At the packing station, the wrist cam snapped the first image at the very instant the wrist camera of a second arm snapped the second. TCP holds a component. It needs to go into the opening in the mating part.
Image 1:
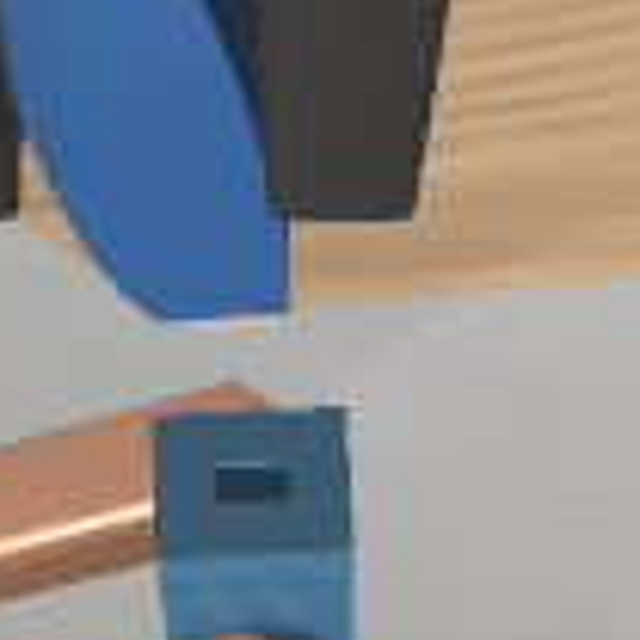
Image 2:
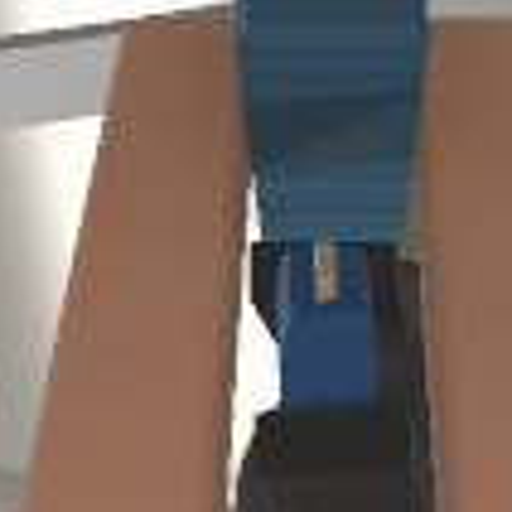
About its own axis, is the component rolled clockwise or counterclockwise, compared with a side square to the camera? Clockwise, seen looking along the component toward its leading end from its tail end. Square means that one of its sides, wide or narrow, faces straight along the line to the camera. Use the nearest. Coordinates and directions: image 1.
clockwise

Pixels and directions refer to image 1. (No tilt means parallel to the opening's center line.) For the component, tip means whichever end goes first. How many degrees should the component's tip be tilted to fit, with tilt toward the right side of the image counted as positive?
-8.2°
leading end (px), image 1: [240, 315]
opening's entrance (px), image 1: [251, 482]
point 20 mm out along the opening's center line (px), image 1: [242, 343]
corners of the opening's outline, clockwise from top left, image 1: [213, 467], [289, 463], [290, 497], [214, 501]
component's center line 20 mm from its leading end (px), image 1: [177, 141]
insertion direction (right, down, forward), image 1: [-0.01, 0.27, 0.96]
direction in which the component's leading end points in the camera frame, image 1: [0.14, 0.26, 0.96]
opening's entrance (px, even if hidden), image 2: [331, 164]
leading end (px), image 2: [325, 254]
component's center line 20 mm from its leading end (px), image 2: [325, 331]
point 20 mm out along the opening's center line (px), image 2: [331, 239]
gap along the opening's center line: 24.9 mm
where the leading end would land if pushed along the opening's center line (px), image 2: [323, 163]
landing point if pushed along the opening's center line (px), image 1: [252, 490]
